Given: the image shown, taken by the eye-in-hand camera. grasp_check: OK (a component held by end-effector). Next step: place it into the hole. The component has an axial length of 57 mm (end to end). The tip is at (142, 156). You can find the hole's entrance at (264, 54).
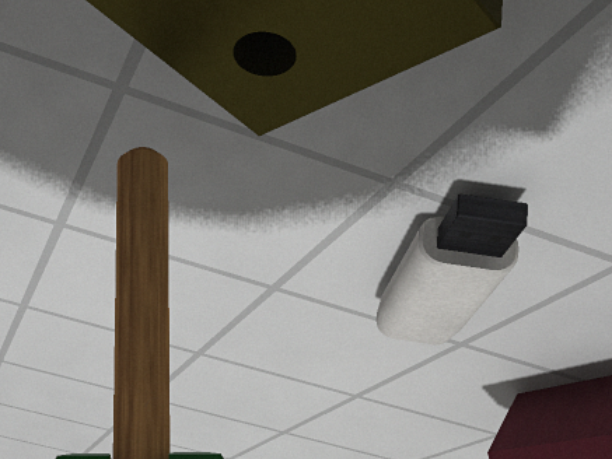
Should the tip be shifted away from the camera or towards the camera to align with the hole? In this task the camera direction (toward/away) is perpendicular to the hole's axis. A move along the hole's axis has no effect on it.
towards
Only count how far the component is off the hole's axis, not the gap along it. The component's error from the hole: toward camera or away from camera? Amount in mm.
Away from camera, 13 mm.
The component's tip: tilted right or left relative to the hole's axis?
left
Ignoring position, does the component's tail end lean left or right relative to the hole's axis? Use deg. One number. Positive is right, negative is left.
9
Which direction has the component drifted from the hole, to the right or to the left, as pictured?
It has drifted to the left.
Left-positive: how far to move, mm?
-13 mm
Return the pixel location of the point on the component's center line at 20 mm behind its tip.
(142, 290)
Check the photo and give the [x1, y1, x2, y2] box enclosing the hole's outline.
[233, 31, 296, 76]
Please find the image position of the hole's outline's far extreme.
(259, 75)
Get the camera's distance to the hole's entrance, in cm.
11.8 cm
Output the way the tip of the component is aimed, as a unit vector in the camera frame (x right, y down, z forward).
[-0.01, -0.95, 0.31]
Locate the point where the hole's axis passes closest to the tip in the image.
(255, 116)
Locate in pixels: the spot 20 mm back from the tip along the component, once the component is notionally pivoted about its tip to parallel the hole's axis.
(116, 288)
